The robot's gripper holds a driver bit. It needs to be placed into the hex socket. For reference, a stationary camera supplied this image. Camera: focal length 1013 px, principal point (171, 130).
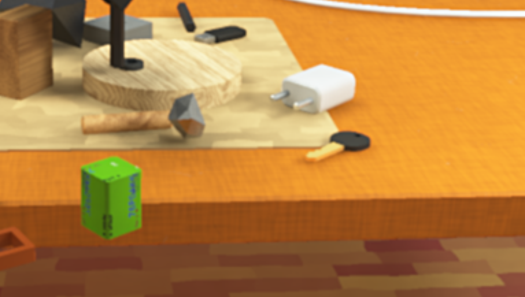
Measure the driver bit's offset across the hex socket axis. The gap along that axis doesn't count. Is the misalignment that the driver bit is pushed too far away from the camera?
No

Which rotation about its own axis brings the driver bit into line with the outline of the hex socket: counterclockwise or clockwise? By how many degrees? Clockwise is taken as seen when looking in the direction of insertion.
Can't tell exactly from this view: somewhere between 37 degrees clockwise and 6 degrees counterclockwise. I'd look again from closer, or from another side.

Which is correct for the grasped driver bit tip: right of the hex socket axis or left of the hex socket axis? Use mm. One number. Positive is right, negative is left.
-9

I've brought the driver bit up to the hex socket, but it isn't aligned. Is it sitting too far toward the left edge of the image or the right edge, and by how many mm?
The left edge, 9 mm
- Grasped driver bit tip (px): (117, 66)
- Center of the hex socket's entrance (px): (130, 61)
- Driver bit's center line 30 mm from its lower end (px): (117, 22)
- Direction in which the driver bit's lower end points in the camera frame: [-0.02, 0.93, 0.38]
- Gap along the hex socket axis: 1 mm
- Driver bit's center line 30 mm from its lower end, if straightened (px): (117, 22)
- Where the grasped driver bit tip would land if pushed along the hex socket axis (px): (117, 67)
